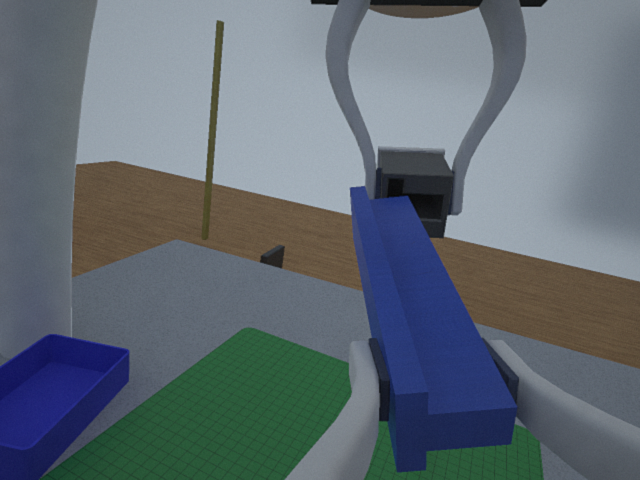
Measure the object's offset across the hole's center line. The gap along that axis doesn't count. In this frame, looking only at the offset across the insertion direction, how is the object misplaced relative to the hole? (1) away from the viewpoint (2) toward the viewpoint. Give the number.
2

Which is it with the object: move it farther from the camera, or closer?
Move it farther from the camera, 4.2 mm.

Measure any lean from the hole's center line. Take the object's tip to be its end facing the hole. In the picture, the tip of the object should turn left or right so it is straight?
right

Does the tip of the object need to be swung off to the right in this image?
Yes.

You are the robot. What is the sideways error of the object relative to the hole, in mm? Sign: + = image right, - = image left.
-16.0 mm

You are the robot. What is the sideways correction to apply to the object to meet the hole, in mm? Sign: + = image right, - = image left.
+16.0 mm

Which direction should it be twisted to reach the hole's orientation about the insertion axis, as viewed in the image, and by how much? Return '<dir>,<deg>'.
clockwise,6

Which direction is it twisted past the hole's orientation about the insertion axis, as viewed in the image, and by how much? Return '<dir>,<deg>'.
counterclockwise,6

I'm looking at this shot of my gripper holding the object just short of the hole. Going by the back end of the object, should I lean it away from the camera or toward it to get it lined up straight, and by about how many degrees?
Toward the camera, 2°

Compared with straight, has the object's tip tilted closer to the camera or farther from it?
Closer to the camera.
